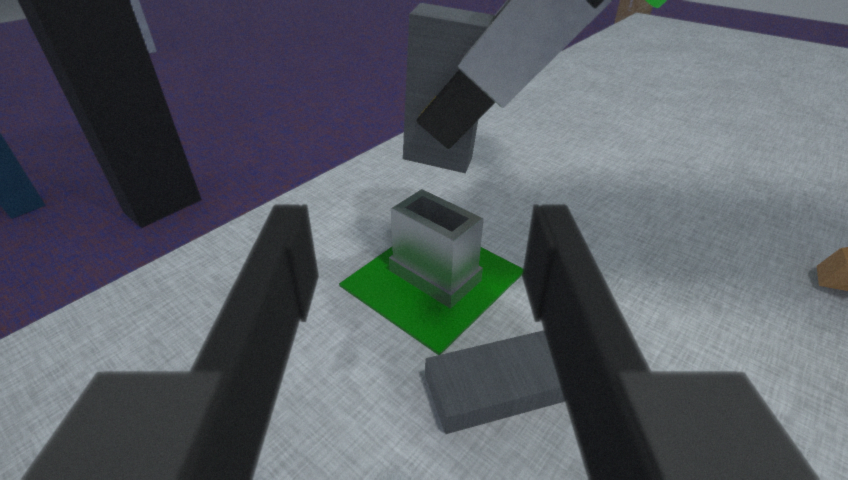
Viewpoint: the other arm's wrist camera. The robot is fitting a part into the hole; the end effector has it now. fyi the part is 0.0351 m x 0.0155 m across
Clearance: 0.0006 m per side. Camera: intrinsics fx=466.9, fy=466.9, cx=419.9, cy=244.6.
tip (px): [437, 159]
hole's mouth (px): [436, 212]
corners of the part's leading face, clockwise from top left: [412, 146], [470, 159], [464, 173], [403, 159]
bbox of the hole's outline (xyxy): [404, 195, 469, 231]
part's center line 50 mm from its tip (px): [447, 69]
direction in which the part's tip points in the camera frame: [-0.07, 0.72, 0.69]
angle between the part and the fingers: 32.5°
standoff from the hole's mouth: 36 mm
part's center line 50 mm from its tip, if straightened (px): [440, 66]
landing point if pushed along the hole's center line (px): [436, 213]

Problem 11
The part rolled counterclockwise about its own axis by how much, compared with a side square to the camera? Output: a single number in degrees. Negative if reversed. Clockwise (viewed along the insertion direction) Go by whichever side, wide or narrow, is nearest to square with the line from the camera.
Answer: -12.1

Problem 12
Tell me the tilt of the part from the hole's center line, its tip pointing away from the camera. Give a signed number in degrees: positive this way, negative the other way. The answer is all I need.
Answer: 3.6

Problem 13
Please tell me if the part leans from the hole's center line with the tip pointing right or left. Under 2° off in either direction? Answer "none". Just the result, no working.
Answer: left

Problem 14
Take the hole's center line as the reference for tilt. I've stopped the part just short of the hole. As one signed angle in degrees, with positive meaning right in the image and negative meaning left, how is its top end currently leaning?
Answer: 3.9°

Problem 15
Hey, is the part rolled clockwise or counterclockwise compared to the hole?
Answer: counterclockwise

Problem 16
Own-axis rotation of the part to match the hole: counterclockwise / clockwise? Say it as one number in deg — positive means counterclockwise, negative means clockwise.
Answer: -24.2
